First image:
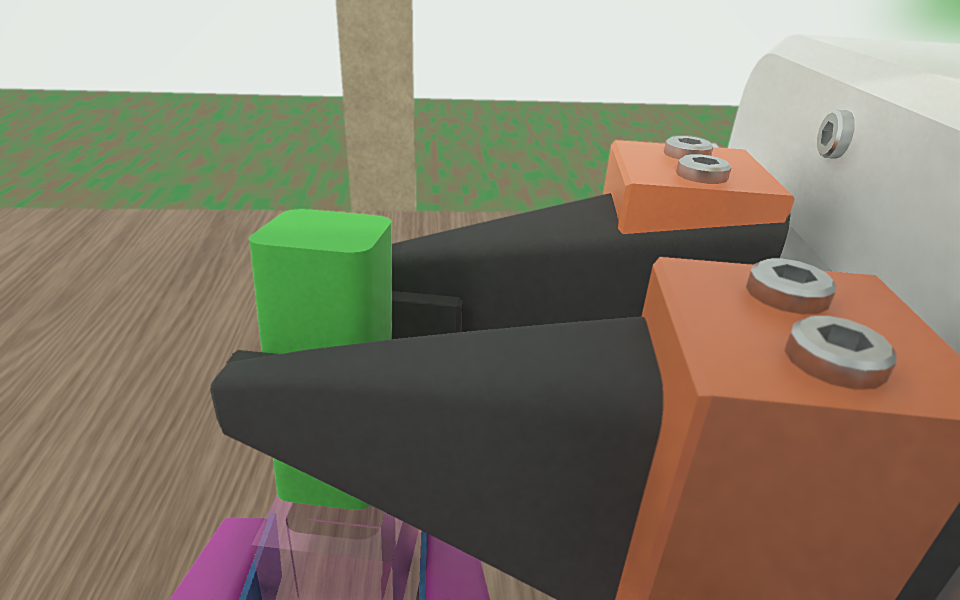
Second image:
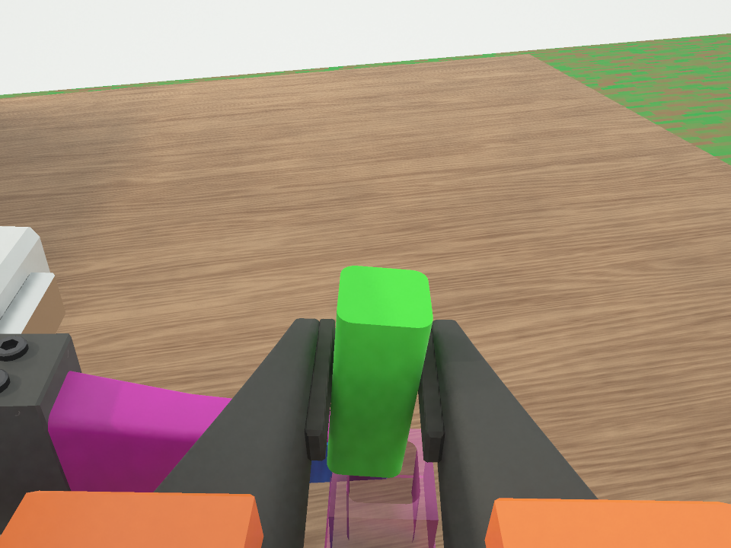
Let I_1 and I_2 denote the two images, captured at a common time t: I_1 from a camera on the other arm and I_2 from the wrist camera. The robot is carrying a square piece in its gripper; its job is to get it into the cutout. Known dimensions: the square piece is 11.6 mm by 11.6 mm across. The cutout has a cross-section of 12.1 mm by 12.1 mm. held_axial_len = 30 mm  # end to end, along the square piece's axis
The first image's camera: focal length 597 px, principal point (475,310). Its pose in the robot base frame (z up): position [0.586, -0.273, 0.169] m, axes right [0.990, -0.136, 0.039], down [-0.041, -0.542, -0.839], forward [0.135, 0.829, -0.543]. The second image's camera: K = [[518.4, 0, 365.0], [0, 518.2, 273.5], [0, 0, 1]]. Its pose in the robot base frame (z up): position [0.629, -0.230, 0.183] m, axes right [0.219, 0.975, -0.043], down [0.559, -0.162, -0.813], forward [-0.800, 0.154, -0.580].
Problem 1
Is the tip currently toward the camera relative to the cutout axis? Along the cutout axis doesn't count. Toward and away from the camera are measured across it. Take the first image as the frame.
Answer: yes
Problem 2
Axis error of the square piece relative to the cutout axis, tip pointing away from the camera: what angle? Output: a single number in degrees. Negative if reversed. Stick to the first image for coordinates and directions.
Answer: -3
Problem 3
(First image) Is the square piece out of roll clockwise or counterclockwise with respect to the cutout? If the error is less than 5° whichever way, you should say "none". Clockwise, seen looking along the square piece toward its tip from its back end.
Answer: none
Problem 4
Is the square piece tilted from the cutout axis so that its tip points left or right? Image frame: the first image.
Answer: left
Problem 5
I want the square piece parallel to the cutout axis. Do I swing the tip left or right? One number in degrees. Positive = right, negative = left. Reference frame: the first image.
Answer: 2
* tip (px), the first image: (336,471)
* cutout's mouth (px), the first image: (342,498)
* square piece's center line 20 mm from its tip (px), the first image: (329,323)
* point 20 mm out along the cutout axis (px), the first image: (331,375)
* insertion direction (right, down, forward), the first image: [-0.05, 0.87, 0.49]
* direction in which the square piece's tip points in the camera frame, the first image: [-0.06, 0.90, 0.43]
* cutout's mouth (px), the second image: (383,469)
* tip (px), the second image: (364,443)
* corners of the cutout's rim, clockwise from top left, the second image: (349,438), (416,440), (421,504), (345,502)
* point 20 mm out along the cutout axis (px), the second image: (387,389)
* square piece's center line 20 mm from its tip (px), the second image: (376,354)
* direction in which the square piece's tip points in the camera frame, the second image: [-0.08, 0.80, 0.59]
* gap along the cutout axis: 8 mm
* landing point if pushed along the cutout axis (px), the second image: (364,473)
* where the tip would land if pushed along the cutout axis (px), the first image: (340,518)
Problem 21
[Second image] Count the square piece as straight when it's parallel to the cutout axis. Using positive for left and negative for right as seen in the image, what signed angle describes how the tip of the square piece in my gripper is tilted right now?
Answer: 4°
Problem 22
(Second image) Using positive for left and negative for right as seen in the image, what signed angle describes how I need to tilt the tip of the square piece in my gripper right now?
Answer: -4°
